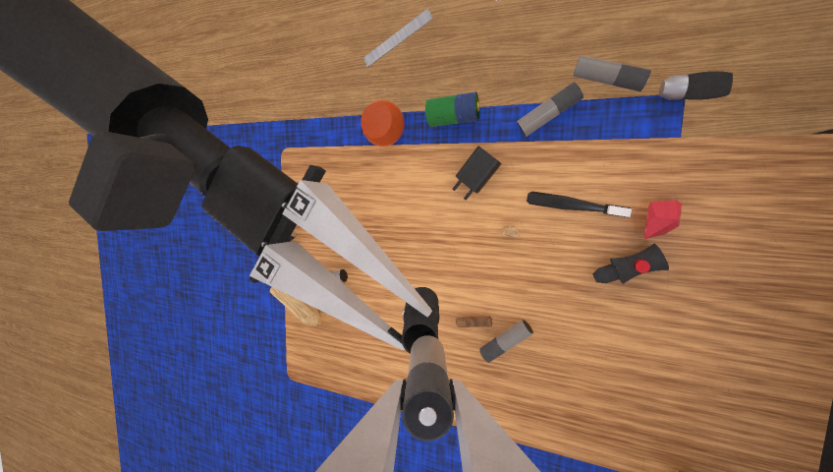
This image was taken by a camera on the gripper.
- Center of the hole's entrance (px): (419, 339)
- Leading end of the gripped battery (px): (427, 352)
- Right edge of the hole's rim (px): (436, 340)
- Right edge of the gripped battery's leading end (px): (444, 353)
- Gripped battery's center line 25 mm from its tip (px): (427, 369)
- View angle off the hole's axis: 29.5°
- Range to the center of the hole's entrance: 21.9 cm
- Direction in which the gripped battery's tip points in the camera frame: [0.01, 0.01, 1.00]
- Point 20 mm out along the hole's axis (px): (418, 357)
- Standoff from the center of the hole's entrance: 8.9 mm
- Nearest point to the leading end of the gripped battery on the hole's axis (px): (419, 347)
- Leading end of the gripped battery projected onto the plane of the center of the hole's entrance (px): (427, 344)
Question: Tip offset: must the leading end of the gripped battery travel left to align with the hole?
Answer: Yes
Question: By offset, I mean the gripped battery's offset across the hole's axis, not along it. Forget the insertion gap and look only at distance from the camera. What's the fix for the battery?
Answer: Move it toward the camera.
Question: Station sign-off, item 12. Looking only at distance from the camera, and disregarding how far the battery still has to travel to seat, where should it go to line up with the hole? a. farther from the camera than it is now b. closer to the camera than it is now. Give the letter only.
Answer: b
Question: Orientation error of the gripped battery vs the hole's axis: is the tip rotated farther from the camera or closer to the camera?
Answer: Farther
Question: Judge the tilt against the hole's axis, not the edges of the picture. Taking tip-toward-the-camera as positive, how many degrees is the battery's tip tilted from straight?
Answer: -11.6 degrees
